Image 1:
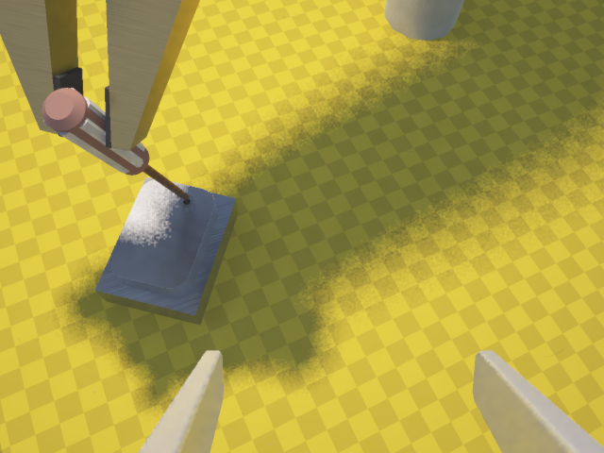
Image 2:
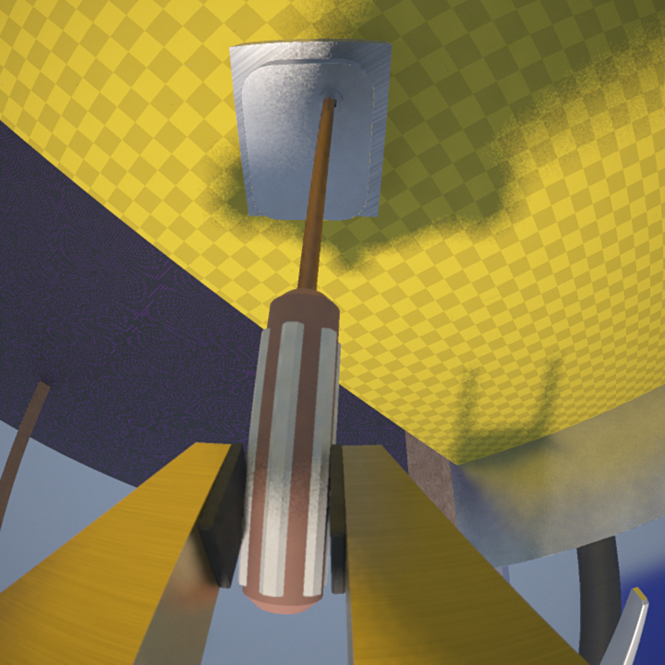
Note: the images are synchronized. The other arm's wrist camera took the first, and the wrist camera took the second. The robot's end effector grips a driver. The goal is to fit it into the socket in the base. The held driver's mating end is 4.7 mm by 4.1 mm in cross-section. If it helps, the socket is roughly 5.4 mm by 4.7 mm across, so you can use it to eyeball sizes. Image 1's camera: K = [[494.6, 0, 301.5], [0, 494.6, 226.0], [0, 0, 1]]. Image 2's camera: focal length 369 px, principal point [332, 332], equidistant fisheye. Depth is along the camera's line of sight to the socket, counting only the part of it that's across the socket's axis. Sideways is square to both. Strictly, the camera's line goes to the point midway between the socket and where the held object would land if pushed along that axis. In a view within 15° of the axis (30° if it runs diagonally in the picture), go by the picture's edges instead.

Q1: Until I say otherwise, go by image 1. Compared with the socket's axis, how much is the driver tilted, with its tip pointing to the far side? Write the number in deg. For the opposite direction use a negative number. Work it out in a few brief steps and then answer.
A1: Tip at [186, 197]
50 mm back along its center line: [159, 178]
If it were straight, that would be at [171, 154]
The difference has a component of 17.4 px to the near side
At about 1.47 px/mm, that's 17.4 / 1.47 = 11.8 mm
Its back end leans asin(11.8 / 50) = 14° that way, so its tip points to the far side
Final answer: 14

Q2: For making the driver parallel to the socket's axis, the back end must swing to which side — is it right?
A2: Yes

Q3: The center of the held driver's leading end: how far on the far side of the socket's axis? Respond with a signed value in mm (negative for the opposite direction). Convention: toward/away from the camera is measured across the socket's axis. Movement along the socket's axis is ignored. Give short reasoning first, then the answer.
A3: Image 1: tip at [186, 197], socket at [186, 201]
Image 2: tip at [329, 101], socket at [330, 103]
Let g be the gap along the axis, d the offset away from image 1's camera, and s the offset to the right in image 1
s ≈ 0.5 mm
In image 1 it looks 2.6 mm out along the axis: 0.51 g + 0.86 d = 2.6
In image 2 it looks -0.6 mm out along the axis: 0.23 g - 0.74 d - 0.63 s = -0.6
Solving: g = 2.9 mm, d = 1.3 mm
Final answer: 1.3

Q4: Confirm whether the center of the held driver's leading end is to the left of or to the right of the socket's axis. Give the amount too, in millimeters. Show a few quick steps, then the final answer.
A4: Tip at [186, 197], socket at [186, 201]
Gap along the axis ≈ 2.8 mm
Pushed straight in, it lands at [186, 199]
Its miss has a component of 0.7 px right
Scale that way ≈ 1.53 px/mm
Offset = 0.7 / 1.53 = 0.5 mm
Final answer: 0.5 mm right
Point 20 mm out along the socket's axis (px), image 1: [181, 185]
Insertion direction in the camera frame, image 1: [-0.05, 0.44, 0.90]
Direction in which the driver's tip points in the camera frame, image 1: [0.07, 0.16, 0.99]
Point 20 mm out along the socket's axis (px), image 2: [328, 116]
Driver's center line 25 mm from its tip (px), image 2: [324, 140]
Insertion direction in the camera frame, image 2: [0.02, -0.76, 0.66]
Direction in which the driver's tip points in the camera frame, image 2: [0.06, -0.92, 0.38]
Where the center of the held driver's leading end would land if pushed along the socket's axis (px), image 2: [329, 100]

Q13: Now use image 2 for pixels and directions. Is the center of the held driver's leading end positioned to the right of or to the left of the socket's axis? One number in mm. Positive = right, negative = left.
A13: -0.4
